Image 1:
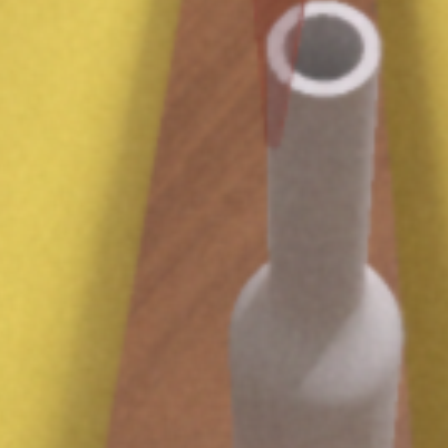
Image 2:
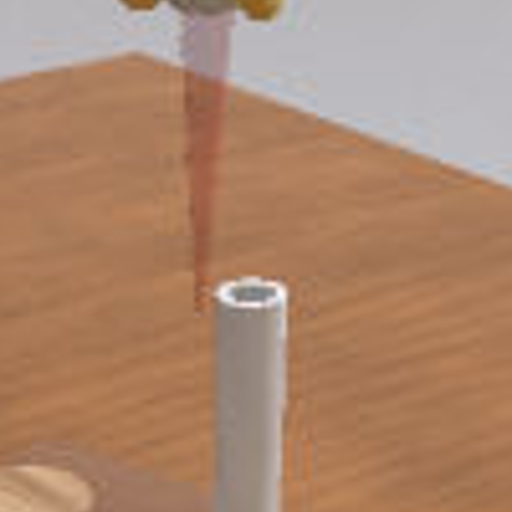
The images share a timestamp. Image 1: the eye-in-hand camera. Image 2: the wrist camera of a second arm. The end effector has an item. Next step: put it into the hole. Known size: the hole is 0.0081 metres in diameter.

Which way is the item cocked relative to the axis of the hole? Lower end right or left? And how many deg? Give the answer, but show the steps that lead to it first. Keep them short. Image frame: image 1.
Lower end at x=273, y=141
20 mm back along its center line: x=278, y=25
If it were straight, that would be at x=272, y=19
The difference has a component of 5.7 px right
At about 11.34 px/mm, that's 5.7 / 11.34 = 0.5 mm
Its top leans asin(0.5 / 20) = 1° that way, so its lower end points left
So: 1° left

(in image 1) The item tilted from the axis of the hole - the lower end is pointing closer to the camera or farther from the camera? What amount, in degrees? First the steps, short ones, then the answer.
Lower end at x=273, y=141
20 mm back along its center line: x=278, y=25
If it were straight, that would be at x=272, y=19
The difference has a component of 5.9 px closer to the camera
At about 9.39 px/mm, that's 5.9 / 9.39 = 0.6 mm
Its top leans asin(0.6 / 20) = 2° that way, so its lower end points farther from the camera
So: 2° farther

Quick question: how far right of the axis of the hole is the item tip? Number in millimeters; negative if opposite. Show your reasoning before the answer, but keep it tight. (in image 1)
Lower end at x=273, y=141, hole at x=323, y=47
Gap along the axis ≈ 1.6 mm
Pushed straight in, it lands at x=273, y=150
Its miss has a component of 49.0 px left
Scale that way ≈ 10.22 px/mm
Offset = 49.0 / 10.22 = 4.8 mm
So: -4.8

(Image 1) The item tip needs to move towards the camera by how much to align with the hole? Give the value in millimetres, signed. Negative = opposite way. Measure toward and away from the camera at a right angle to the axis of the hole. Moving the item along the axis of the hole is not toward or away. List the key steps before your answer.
Image 1: lower end at x=273, y=141, hole at x=323, y=47
Image 2: lower end at x=199, y=307, hole at x=251, y=292
Let g be the gap along the axis, d the offset away from image 1's camera, and s the offset to the right in image 1
s ≈ -4.8 mm
In image 1 it looks -9.0 mm out along the axis: 0.57 g + 0.82 d + 0.02 s = -9.0
In image 2 it looks -2.3 mm out along the axis: 0.93 g + 0.36 d - 0.11 s = -2.3
Solving: g = 1.6 mm, d = -12.0 mm
So: -12.0
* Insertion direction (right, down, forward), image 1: [-0.02, 0.69, 0.72]
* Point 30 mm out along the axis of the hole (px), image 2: x=256, y=107
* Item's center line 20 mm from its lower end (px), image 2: x=202, y=184
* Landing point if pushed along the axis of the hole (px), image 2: x=199, y=317

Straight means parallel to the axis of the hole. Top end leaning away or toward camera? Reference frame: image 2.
toward

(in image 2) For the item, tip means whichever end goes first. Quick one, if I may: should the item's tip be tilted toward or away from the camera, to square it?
Toward
